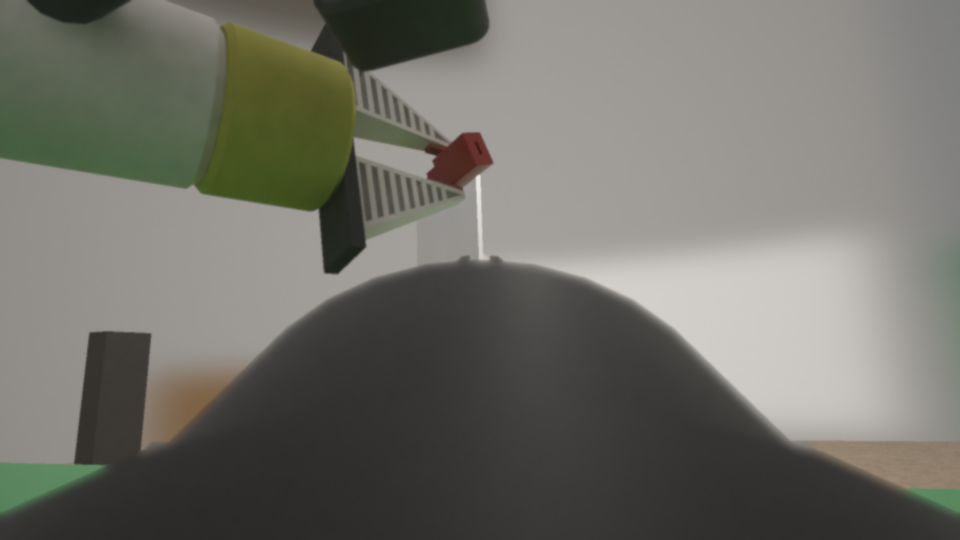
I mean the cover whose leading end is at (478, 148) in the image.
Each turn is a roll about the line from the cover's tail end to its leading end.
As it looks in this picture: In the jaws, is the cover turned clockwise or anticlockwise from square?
anticlockwise
